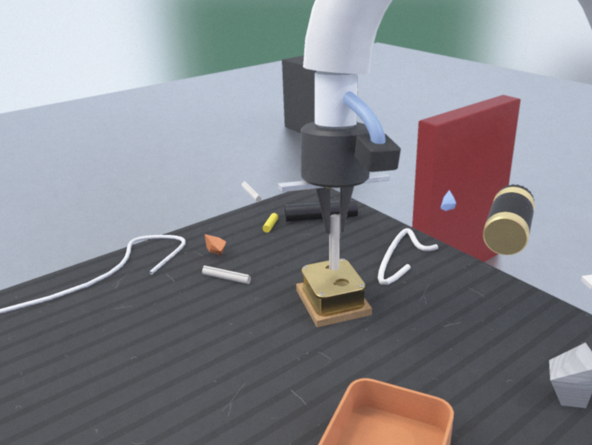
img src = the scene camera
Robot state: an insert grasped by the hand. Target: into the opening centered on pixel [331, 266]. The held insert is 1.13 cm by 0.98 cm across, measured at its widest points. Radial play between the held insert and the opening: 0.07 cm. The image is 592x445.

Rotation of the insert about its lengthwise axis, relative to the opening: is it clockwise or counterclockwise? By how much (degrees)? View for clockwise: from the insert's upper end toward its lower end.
Can't tell exactly from this view: probably between 20.0° clockwise and 25.0° counterclockwise. I'd look again from closer, or from another side.
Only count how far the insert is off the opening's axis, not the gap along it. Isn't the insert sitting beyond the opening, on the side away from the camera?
No
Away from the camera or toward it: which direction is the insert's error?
Toward the camera.
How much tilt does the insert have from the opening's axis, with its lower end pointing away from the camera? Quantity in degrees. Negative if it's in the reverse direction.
-8.3
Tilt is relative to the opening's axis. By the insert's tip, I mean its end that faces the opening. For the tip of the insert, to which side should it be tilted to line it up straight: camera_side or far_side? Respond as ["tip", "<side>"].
["tip", "far_side"]
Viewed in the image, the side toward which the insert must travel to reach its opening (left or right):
Left
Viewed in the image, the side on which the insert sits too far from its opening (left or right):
Right
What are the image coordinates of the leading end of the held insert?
(334, 268)
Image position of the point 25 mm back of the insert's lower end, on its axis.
(335, 248)
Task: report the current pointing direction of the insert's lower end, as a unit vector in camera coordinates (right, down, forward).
[0.00, 0.95, 0.31]
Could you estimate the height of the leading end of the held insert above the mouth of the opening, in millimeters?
8.3
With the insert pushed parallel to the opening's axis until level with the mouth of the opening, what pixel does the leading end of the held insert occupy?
(334, 274)
